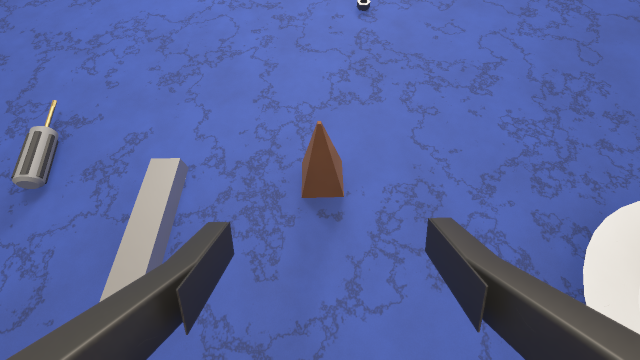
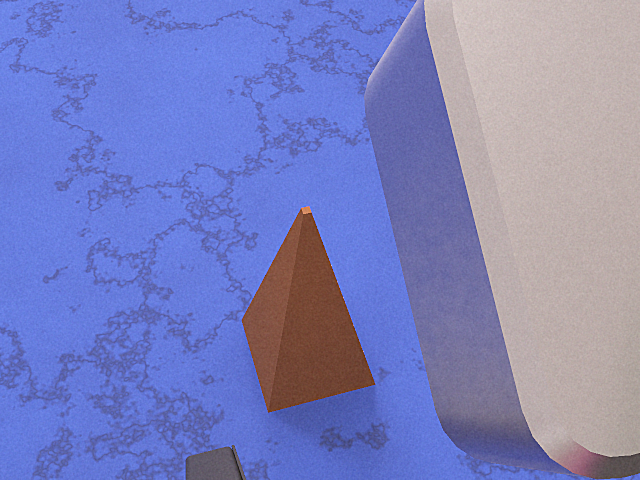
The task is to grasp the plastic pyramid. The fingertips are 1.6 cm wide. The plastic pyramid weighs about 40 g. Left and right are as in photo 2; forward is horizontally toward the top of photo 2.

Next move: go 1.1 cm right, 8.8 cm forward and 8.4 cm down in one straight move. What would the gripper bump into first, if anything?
The plastic pyramid
